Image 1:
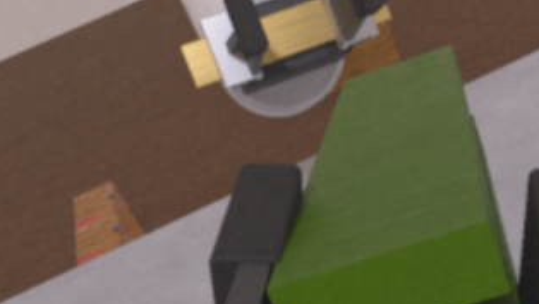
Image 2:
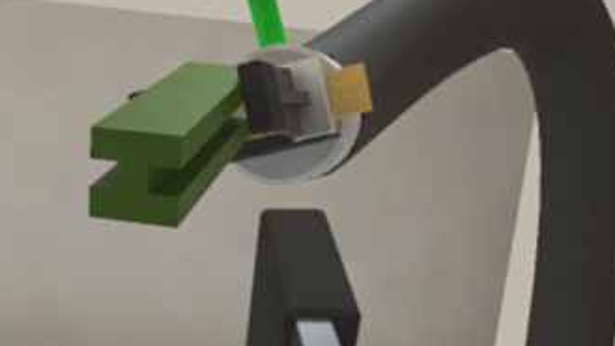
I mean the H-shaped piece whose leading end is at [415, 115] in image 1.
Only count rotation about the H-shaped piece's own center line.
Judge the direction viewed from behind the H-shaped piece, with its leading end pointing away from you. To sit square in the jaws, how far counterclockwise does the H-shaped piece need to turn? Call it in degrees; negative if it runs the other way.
-19.6

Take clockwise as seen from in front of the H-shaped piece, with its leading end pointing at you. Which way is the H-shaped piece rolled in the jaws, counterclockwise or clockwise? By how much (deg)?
19.6° clockwise
